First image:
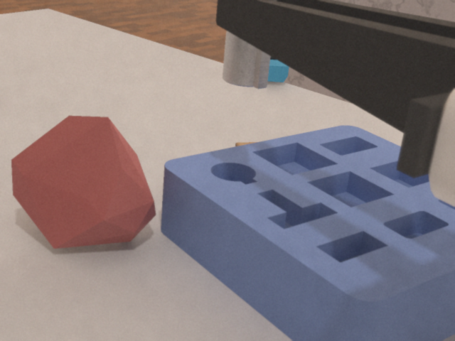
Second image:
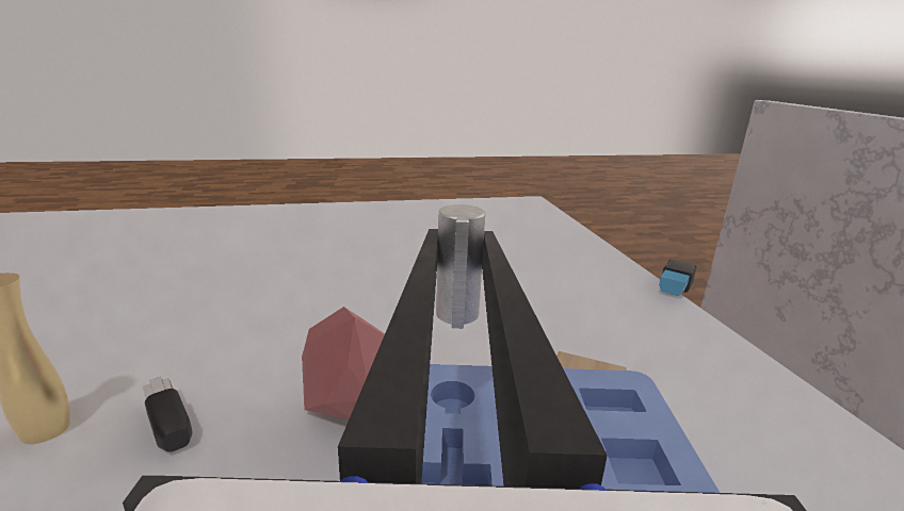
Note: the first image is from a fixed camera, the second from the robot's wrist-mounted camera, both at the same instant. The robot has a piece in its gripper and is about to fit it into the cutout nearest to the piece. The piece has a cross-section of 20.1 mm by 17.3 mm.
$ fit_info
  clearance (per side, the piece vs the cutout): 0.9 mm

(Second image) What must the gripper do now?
It's lined up and straight, so push it straight in.
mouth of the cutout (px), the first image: [233, 171]
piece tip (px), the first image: [244, 80]
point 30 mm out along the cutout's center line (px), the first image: [240, 103]
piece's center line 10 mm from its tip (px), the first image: [246, 55]
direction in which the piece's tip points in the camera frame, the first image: [-0.09, 0.91, 0.40]
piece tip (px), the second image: [457, 314]
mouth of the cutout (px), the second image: [452, 394]
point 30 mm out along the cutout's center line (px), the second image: [455, 334]
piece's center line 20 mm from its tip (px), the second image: [459, 268]
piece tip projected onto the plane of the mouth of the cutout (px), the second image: [453, 395]
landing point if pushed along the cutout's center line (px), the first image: [234, 171]
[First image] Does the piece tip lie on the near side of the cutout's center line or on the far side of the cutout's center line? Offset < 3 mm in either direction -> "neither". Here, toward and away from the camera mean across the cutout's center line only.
neither
